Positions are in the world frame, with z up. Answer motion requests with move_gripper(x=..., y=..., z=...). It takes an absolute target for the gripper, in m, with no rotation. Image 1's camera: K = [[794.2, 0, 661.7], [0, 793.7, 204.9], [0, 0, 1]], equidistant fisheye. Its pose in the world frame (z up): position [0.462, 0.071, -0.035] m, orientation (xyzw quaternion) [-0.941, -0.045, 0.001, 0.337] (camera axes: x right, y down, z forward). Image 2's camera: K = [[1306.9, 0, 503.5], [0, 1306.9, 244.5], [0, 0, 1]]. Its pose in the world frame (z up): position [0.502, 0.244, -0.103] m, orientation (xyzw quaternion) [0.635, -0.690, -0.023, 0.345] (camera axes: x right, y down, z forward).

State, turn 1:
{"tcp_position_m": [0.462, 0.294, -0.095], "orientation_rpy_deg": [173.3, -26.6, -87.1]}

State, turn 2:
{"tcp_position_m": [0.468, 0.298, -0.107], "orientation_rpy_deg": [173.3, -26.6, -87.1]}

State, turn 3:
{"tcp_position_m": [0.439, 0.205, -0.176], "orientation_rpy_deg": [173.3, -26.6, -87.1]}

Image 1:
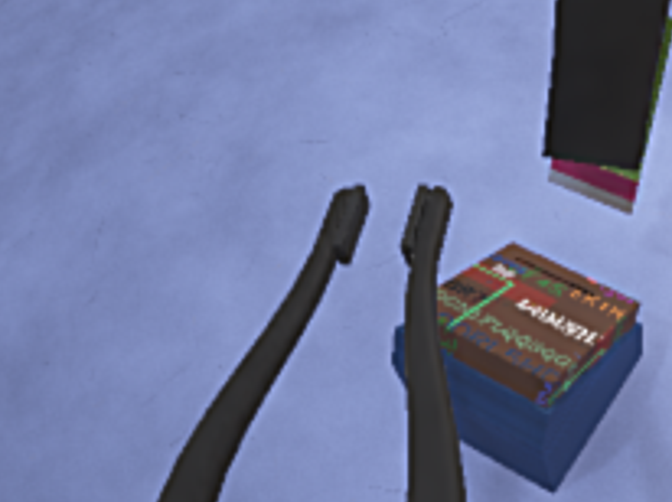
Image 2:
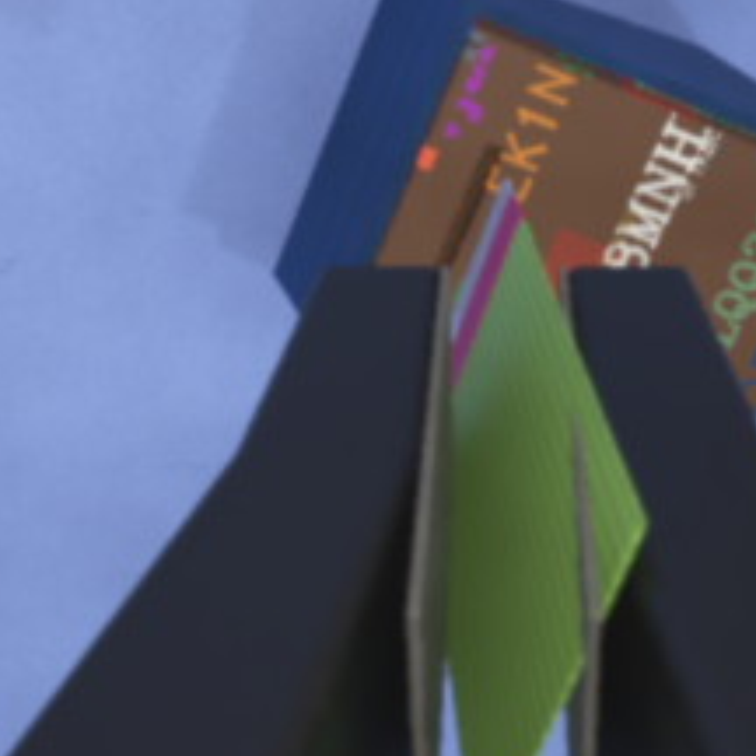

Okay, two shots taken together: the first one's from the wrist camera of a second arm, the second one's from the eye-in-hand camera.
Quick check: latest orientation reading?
[173.3, -26.6, -87.1]

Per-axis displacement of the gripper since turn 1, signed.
[-0.023, -0.089, -0.081]
